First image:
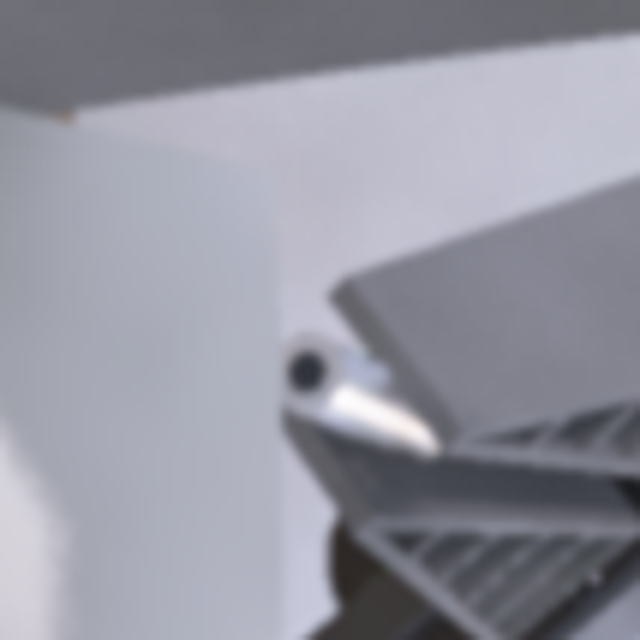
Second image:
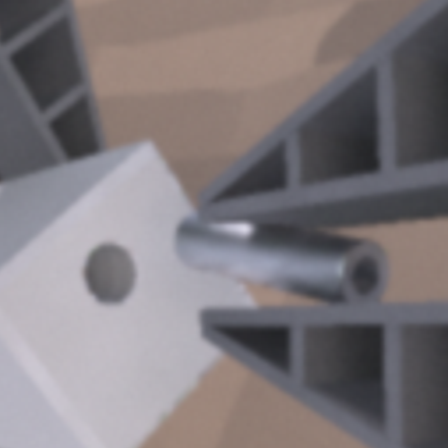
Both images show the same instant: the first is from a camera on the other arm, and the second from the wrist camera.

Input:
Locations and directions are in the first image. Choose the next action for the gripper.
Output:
Tilt the gripped part's tail end 8° up in the image and 7° toward the camera, pivoting on its tip. Shift the gripped part 3.6 mm down in the image and 0.8 mm away from the camera. Then guide it straight in.
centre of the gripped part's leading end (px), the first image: [307, 372]
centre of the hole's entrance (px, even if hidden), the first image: [183, 411]
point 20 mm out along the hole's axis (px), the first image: [321, 417]
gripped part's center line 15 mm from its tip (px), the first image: [373, 403]
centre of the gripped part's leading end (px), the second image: [198, 240]
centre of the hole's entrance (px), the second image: [112, 273]
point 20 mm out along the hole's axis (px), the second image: [206, 265]
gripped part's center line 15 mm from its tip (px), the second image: [281, 257]
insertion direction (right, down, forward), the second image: [-0.60, 0.01, 0.80]
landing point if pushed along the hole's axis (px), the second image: [125, 249]
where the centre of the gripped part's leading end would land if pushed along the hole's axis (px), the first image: [195, 363]
